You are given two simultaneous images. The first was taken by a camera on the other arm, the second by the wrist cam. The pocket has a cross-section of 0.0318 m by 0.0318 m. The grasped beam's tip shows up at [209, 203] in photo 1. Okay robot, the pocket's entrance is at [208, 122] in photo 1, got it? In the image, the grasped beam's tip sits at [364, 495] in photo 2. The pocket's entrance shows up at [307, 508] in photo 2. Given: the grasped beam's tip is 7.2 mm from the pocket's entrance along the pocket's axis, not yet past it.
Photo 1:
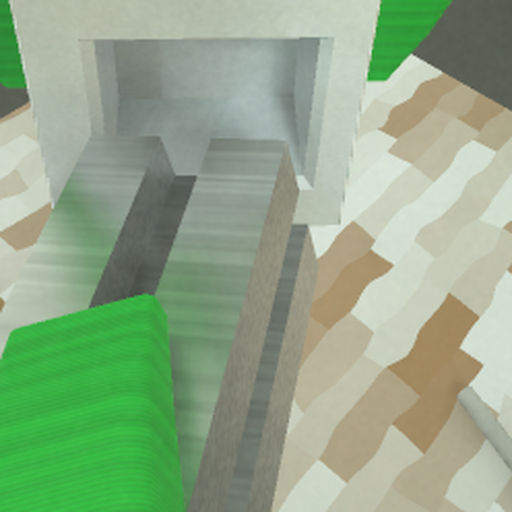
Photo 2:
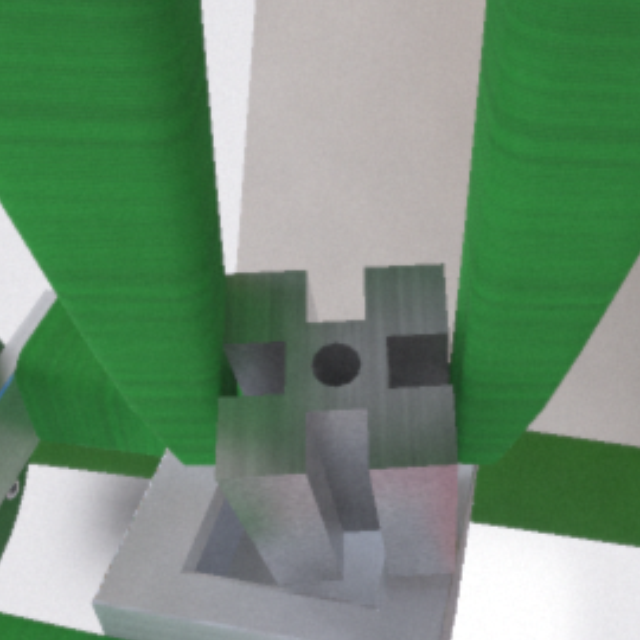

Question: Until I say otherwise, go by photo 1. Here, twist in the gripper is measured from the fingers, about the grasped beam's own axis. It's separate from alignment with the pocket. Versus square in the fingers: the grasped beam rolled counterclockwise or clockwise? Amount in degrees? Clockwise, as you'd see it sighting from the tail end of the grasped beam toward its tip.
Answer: counterclockwise, 1 degree

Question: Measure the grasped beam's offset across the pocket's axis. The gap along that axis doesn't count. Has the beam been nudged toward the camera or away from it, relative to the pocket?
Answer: Away from it

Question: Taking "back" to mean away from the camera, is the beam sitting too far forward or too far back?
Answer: too far back

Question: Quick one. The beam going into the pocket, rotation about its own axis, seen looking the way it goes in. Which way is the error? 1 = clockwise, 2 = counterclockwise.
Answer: 2

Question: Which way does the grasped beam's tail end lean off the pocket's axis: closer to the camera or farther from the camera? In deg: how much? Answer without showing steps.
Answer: closer, 1 degree

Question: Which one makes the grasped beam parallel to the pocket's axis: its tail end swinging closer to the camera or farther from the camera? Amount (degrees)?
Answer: farther, 1 degree

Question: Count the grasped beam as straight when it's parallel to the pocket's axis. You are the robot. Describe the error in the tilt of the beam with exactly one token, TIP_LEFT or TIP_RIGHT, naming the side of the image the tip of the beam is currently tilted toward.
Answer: TIP_RIGHT

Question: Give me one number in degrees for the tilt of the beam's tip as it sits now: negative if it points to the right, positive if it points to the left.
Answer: -16°
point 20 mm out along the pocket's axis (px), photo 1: [210, 235]
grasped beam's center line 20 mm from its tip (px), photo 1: [170, 321]
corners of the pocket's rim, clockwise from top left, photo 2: [250, 428], [410, 457], [373, 599], [192, 566]
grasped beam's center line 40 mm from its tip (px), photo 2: [343, 396]
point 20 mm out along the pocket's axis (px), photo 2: [302, 439]
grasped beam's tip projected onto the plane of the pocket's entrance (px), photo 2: [364, 518]
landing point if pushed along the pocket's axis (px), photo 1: [209, 166]

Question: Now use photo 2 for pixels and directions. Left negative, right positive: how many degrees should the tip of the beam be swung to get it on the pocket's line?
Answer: -5°

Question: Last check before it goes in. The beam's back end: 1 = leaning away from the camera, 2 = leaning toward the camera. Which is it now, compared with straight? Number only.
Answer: 2

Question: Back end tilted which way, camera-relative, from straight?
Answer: Toward the camera.
